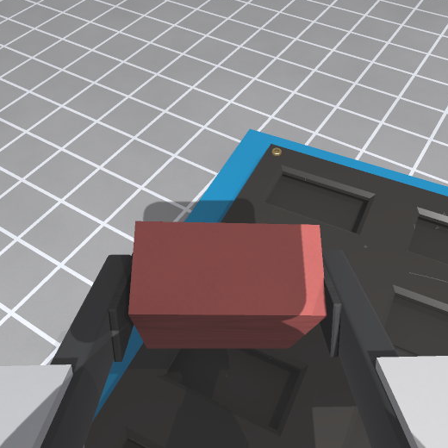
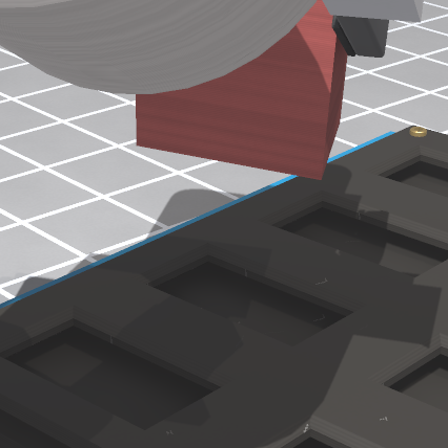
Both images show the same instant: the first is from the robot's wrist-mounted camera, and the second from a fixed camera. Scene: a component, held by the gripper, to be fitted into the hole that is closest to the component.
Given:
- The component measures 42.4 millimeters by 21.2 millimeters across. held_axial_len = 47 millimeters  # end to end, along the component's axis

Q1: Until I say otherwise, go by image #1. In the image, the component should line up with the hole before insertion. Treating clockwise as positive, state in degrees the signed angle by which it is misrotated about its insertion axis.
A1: -27°
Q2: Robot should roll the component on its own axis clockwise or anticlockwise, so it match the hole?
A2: clockwise
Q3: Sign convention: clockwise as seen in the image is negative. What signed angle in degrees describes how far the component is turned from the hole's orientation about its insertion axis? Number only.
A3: 27
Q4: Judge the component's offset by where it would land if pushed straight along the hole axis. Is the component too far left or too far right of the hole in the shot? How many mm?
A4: Left, 4 mm
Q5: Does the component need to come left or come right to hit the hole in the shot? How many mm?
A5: Right, 4 mm
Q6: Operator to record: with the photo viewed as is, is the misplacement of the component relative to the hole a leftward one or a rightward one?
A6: Leftward
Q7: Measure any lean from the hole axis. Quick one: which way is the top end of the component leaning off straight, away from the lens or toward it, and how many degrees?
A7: Toward the lens, 17°
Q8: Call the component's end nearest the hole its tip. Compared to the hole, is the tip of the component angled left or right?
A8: Left.
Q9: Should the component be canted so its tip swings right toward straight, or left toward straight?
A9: Right
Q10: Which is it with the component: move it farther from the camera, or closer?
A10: Move it closer to the camera, 2 mm.
